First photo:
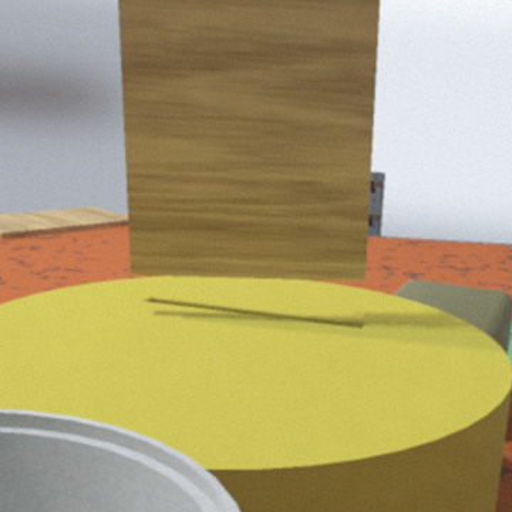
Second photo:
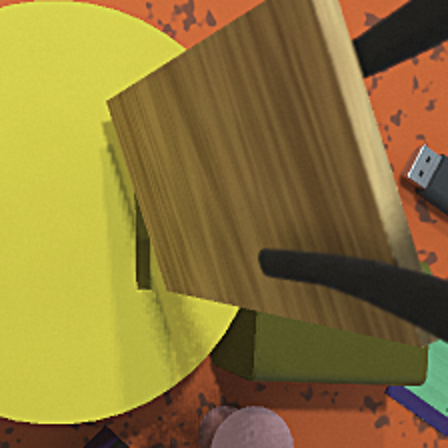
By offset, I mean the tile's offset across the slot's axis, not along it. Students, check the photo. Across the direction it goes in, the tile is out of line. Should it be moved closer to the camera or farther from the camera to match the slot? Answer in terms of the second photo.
Farther
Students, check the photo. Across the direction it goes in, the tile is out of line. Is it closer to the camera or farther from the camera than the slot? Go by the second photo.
Closer
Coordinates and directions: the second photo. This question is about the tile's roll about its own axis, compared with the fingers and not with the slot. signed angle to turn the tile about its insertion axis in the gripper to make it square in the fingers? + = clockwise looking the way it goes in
+18°
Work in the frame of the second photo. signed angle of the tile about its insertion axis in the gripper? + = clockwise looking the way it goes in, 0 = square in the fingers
-18°
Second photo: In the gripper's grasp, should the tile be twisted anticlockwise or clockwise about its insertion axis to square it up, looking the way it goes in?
Clockwise
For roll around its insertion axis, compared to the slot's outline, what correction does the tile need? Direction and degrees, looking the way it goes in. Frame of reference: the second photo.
Clockwise 17°
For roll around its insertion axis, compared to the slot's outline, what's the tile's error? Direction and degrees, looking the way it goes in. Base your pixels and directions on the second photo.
Counterclockwise 17°
